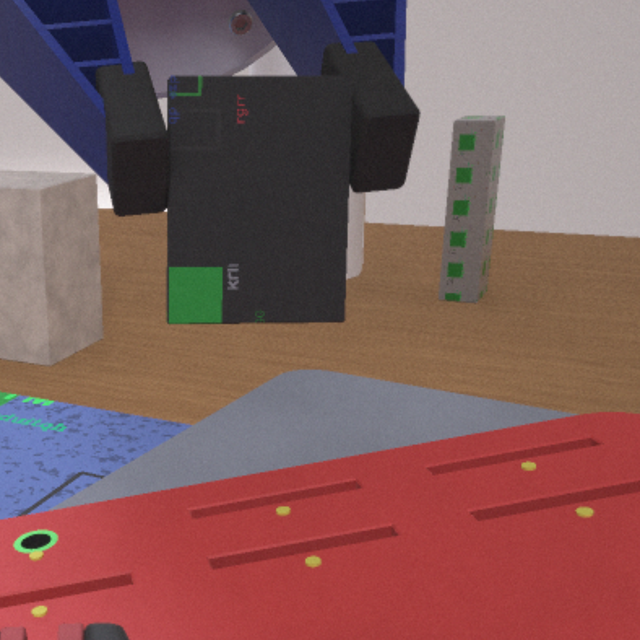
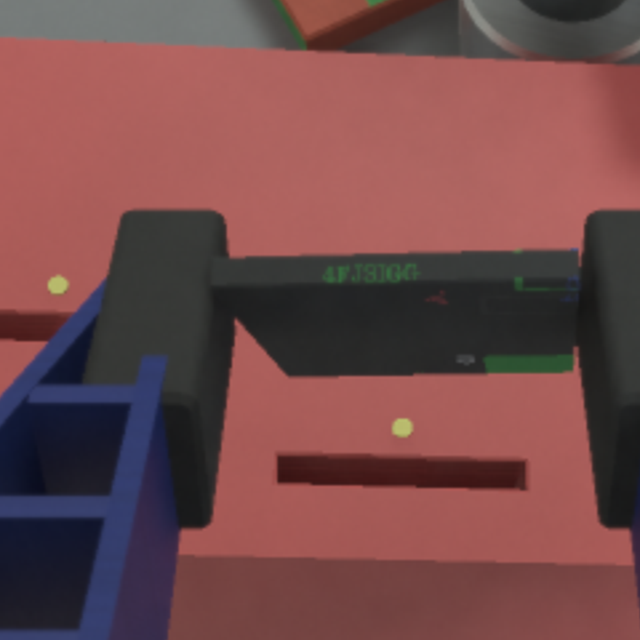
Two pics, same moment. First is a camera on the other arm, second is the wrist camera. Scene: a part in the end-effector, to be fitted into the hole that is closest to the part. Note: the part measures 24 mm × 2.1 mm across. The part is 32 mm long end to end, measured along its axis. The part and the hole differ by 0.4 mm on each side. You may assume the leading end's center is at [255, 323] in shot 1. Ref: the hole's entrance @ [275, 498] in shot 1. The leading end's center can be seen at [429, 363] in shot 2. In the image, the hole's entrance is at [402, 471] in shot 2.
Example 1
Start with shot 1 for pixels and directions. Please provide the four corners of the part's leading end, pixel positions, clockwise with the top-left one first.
[166, 323], [340, 321], [344, 322], [168, 324]

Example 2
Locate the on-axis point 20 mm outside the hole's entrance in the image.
[262, 369]

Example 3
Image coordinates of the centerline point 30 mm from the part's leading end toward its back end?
[259, 93]

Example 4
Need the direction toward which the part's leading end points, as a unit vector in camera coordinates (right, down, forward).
[0.01, 0.99, 0.15]

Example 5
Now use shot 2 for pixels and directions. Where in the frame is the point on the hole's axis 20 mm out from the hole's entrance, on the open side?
[419, 396]

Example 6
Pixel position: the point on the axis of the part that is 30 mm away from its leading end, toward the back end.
[395, 275]

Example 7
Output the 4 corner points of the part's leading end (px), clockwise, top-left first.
[289, 353], [572, 348], [573, 372], [288, 377]

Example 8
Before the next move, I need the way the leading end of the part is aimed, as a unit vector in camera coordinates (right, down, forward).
[0.09, 0.20, 0.98]

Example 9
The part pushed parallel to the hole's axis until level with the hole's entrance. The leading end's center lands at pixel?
[405, 469]

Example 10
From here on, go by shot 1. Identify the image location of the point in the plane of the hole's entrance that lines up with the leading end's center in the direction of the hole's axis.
[273, 499]

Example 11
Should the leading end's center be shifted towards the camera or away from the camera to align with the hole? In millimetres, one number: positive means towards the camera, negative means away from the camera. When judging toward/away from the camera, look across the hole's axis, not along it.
-0.3

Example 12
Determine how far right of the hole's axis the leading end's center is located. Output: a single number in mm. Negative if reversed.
-0.3

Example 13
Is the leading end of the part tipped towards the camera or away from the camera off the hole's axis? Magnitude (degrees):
Towards, 14 degrees

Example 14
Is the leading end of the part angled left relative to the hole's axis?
Yes

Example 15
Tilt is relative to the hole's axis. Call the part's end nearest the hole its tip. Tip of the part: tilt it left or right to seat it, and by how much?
Right by 7°
